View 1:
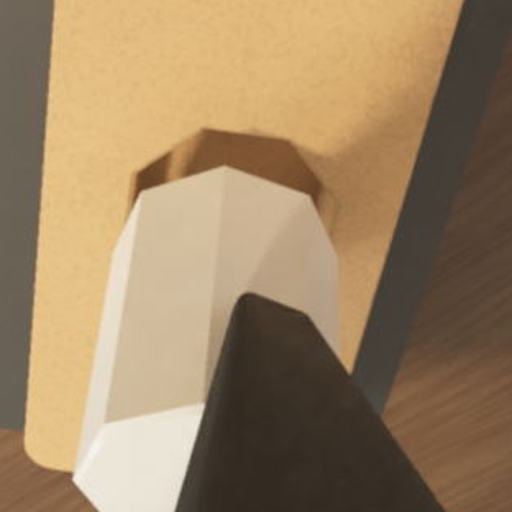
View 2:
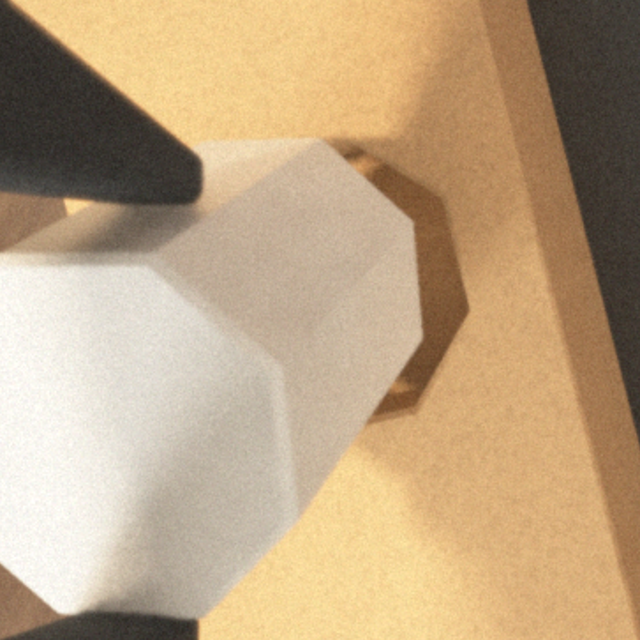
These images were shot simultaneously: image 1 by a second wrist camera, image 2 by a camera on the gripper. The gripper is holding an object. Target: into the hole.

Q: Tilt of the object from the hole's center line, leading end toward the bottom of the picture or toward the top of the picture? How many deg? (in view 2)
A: 12 deg up
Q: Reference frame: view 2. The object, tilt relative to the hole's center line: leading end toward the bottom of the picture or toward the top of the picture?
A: Up
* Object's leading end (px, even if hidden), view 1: [224, 251]
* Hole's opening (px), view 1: [228, 226]
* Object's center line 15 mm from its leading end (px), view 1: [219, 308]
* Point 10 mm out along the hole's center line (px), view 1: [227, 253]
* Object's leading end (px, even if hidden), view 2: [280, 279]
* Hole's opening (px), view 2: [326, 287]
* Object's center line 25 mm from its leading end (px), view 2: [212, 342]
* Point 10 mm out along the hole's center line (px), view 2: [300, 294]
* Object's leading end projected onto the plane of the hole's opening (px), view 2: [317, 270]
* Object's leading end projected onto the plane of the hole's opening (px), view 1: [227, 214]
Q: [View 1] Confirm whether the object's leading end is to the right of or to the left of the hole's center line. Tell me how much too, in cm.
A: 0.05 cm left
